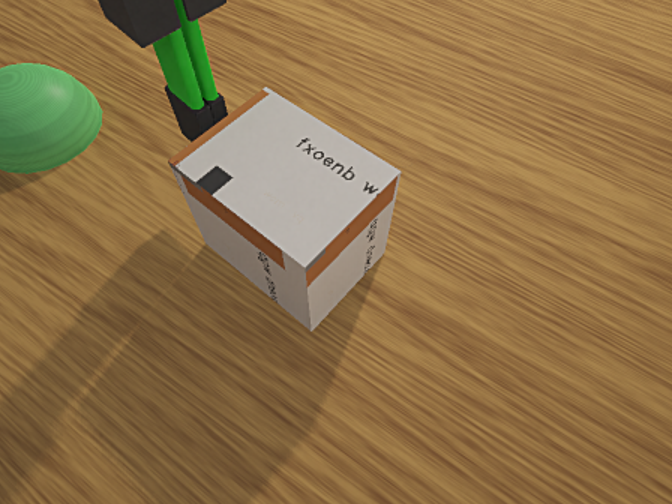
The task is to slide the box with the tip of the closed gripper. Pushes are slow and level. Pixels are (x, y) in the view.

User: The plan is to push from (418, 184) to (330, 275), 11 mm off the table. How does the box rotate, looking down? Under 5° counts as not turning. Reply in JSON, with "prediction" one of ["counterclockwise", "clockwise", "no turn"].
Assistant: {"prediction": "clockwise"}
